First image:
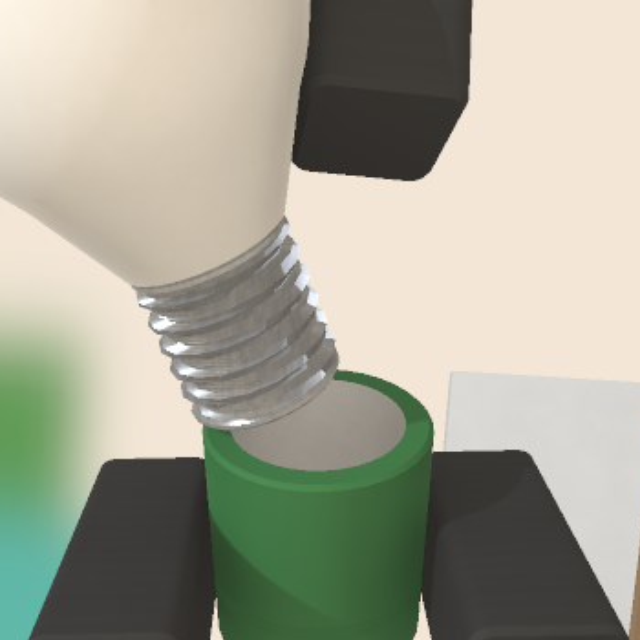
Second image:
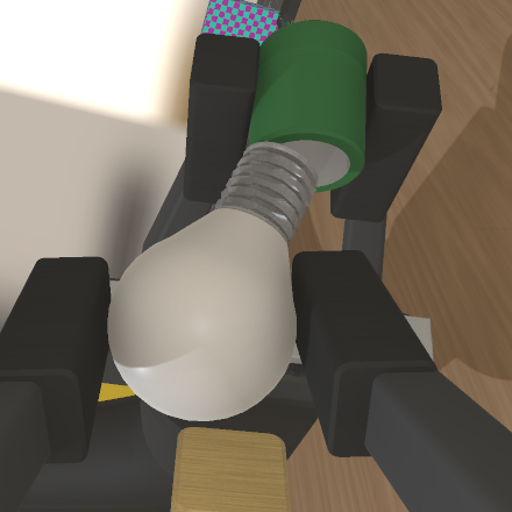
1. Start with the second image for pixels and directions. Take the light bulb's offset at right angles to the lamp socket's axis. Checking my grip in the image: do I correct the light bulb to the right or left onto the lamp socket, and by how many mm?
Right, 3.9 mm
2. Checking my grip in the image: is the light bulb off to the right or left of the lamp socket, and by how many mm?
Left, 3.9 mm
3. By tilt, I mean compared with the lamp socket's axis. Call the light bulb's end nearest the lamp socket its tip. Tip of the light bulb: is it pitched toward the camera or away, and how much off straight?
Away, 3°
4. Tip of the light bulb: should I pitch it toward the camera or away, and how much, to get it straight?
Toward, 3°
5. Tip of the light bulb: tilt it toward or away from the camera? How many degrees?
Toward, 3°
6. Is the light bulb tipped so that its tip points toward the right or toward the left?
Its tip points toward the right.
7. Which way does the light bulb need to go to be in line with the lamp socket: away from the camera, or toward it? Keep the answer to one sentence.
It needs to go away from the camera.
